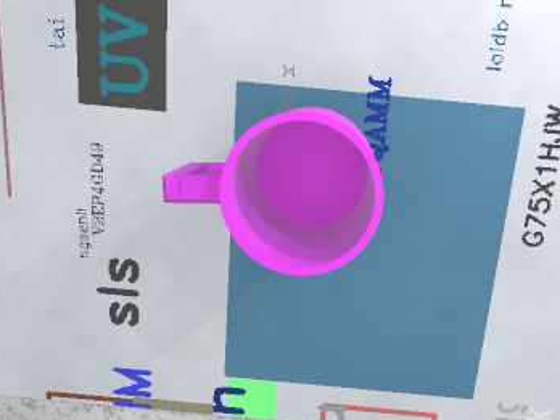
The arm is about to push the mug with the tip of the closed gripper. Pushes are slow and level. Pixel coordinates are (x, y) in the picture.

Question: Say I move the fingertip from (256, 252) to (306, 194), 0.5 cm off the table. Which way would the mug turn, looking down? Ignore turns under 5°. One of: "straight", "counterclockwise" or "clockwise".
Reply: counterclockwise
